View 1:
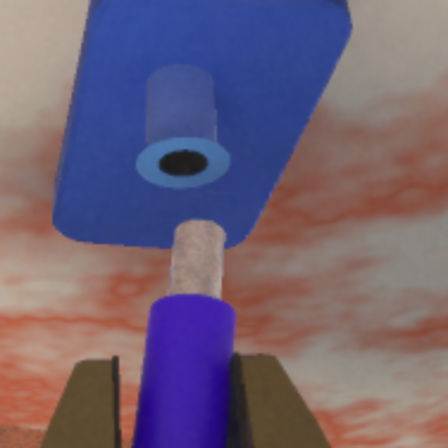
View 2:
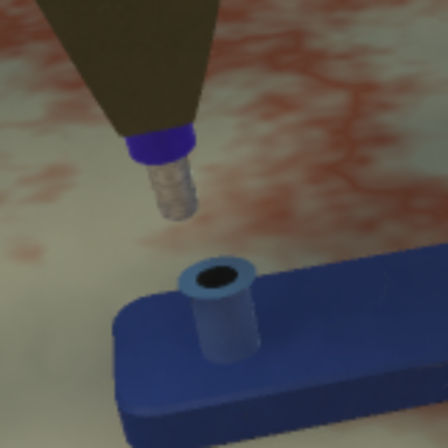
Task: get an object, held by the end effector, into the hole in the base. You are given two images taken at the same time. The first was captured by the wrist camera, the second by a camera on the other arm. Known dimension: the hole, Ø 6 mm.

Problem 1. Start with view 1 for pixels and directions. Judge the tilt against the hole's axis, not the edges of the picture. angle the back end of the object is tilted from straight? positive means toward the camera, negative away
+3.8°

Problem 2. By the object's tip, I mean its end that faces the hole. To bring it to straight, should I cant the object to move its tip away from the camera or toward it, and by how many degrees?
Tip toward the camera, 3.8°

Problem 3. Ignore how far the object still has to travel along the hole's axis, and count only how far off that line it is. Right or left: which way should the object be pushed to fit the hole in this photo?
It should be pushed to the left.

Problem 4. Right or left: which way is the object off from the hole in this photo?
It's off to the right.

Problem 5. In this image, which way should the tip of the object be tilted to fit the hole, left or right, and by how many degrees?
Left, 6.2 degrees

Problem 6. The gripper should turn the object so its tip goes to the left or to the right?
So the tip goes to the left.

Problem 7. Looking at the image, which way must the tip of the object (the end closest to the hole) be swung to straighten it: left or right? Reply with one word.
left

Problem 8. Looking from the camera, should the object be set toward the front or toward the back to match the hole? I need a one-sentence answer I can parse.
It should be set toward the back.
